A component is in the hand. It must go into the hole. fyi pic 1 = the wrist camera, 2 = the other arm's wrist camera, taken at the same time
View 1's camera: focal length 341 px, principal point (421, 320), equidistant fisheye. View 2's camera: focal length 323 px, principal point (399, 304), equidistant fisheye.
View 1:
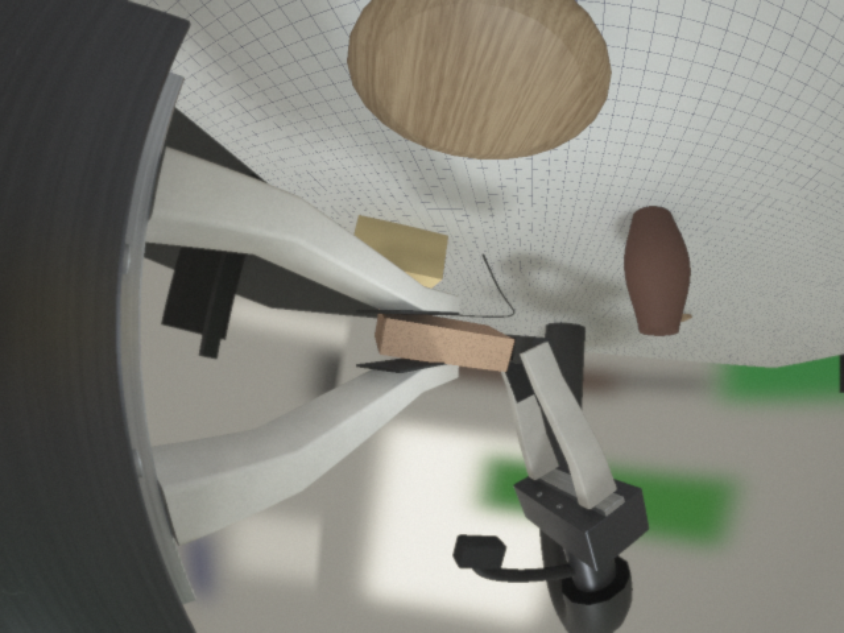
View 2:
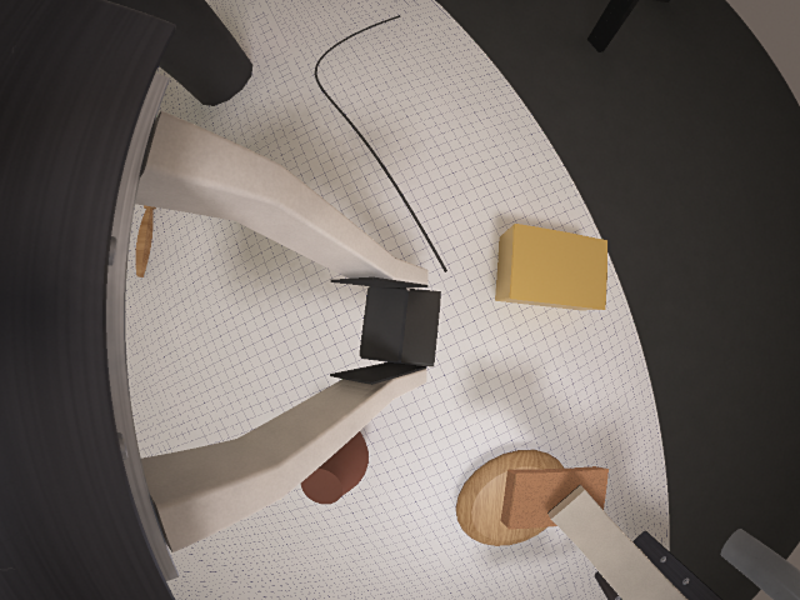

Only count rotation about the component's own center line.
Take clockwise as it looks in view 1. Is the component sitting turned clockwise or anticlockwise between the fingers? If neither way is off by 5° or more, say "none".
Clockwise
